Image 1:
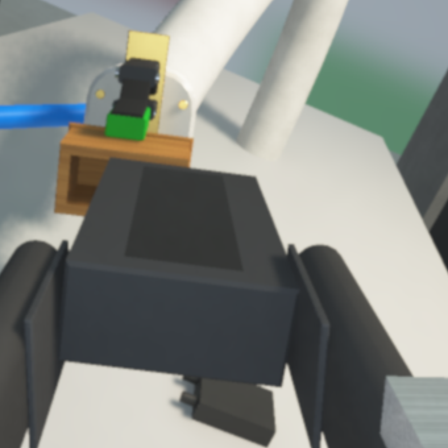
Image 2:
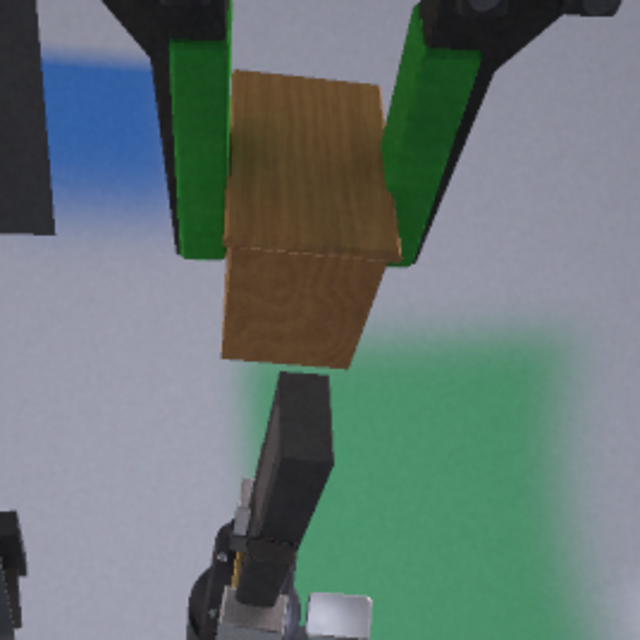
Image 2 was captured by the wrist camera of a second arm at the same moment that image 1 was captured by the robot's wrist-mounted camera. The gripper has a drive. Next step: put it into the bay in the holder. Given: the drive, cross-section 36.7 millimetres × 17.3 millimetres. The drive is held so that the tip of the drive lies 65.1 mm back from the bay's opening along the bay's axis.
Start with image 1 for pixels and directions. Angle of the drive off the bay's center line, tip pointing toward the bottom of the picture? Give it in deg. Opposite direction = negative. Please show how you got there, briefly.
Tip at [178, 198]
50 mm back along its center line: [177, 280]
If it were straight, that would be at [177, 280]
The difference has a component of 0.0 px toward the top of the picture
At about 5.1 px/mm, that's 0.0 / 5.1 = 0.0 mm
Its back end leans asin(0.0 / 50) = 0° that way
=> 0

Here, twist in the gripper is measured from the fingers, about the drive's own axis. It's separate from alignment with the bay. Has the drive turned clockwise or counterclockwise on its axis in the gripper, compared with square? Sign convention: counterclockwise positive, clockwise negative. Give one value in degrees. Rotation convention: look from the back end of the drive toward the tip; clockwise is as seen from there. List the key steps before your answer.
Across its tip, its midline runs from [109, 189] to [247, 207]
Square in the fingers, that would run from [109, 197] to [248, 199]
So it's rolled about 7° clockwise
=> -7

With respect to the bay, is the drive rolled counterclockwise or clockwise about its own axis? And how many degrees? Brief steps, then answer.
Across its tip, its midline runs from [109, 189] to [247, 207]
Matched to the bay, that would run from [109, 190] to [247, 207]
So it's rolled about 0°
=> 0°

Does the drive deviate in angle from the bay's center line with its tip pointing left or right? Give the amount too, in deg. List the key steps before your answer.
Tip at [178, 198]
50 mm back along its center line: [177, 280]
If it were straight, that would be at [177, 280]
The difference has a component of 0.0 px left
At about 5.5 px/mm, that's 0.0 / 5.5 = 0.0 mm
Its back end leans asin(0.0 / 50) = 0° that way
=> 0°

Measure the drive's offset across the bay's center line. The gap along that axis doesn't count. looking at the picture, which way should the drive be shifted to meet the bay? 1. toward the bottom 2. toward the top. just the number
1

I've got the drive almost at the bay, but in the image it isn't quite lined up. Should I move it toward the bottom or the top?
bottom

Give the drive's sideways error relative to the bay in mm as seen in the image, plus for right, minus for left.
+20.6 mm

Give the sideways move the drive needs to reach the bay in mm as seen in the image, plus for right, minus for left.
-20.6 mm
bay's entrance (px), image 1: [121, 186]
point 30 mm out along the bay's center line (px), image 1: [112, 213]
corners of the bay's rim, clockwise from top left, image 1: [70, 154], [177, 168], [170, 216], [66, 203]
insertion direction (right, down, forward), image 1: [0.00, -0.24, 0.97]
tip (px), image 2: [306, 414]
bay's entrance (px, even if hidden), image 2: [284, 286]
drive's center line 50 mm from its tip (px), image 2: [281, 493]
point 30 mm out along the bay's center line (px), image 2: [265, 380]
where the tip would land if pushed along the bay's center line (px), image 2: [361, 237]
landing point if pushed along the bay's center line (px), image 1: [179, 142]

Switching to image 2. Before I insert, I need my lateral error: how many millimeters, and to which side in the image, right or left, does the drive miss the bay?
14.1 mm, right

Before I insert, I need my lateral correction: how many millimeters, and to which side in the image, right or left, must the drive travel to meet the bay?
14.1 mm, left
